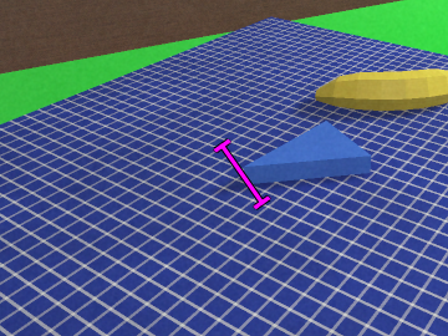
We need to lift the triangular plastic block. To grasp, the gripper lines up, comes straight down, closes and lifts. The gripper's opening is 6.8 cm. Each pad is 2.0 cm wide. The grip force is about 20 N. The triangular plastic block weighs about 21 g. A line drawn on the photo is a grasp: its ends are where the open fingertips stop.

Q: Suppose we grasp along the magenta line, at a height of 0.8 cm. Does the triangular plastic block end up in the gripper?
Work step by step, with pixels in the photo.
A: Open fingertips: (222, 145) and (261, 202)
Way in: clear.
The fingers overlap it by 0.5 cm from their tips.
Width at the pads: 0.5 cm
Once gripped, the pads press on it about 20° from head-on.
Weight: about 21 g
Center of mass: (315, 155), 4.3 cm horizontally from the middle of where it's gripped
The pads can hold that.
Answer: Yes
